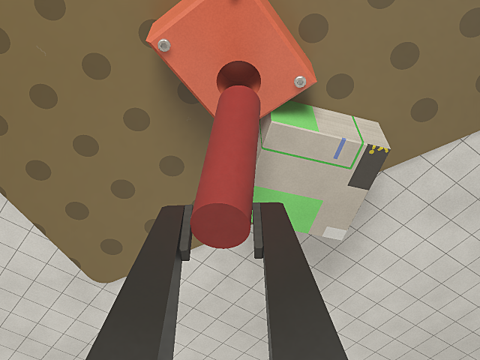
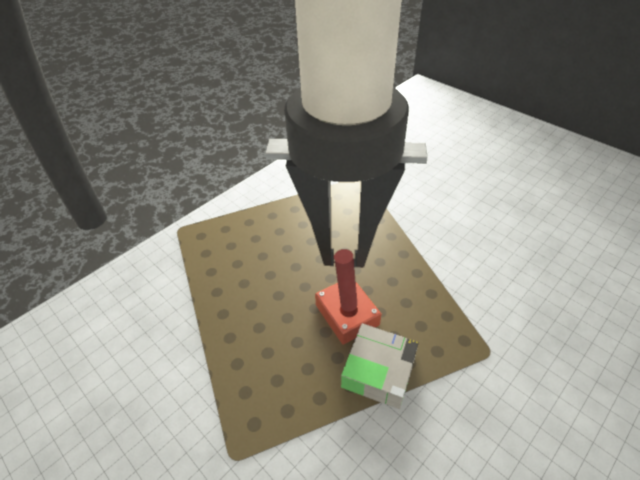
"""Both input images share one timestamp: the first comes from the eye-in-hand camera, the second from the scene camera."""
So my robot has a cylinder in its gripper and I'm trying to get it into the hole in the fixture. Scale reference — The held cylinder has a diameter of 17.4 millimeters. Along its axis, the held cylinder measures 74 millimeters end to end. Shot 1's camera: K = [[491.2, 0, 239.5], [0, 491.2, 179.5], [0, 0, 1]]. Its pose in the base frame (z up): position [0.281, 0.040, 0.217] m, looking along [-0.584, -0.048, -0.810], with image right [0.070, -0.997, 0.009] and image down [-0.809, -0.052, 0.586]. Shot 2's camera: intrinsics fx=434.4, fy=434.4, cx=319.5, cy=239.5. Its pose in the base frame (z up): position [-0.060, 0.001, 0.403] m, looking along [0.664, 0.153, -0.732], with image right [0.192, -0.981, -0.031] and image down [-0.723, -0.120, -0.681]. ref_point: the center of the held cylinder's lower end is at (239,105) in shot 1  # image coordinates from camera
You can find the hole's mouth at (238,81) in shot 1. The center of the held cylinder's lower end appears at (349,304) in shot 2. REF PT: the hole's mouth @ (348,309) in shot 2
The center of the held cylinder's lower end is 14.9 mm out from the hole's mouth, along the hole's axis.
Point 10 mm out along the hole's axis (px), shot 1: (238,92)
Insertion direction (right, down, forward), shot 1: [-0.01, -0.59, 0.81]
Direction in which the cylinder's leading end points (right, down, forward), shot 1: [0.07, -0.59, 0.80]
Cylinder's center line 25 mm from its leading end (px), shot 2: (347,289)
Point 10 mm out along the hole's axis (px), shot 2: (349,304)
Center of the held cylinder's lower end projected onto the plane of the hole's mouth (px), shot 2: (348,312)
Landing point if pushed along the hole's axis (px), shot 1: (239,88)

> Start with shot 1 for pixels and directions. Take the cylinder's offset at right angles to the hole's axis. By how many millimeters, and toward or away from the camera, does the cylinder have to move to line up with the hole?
3 mm toward the camera.

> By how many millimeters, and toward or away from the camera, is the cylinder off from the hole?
3 mm away from the camera.

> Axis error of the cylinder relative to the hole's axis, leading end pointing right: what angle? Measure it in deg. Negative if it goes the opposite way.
+4.7

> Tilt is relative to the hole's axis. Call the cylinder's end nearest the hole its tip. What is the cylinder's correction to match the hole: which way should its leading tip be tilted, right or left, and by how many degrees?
Left, 4.7 degrees

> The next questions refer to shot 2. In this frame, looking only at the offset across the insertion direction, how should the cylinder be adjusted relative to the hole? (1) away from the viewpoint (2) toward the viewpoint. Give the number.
1

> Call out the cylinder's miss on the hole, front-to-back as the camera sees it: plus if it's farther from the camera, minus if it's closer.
-3 mm
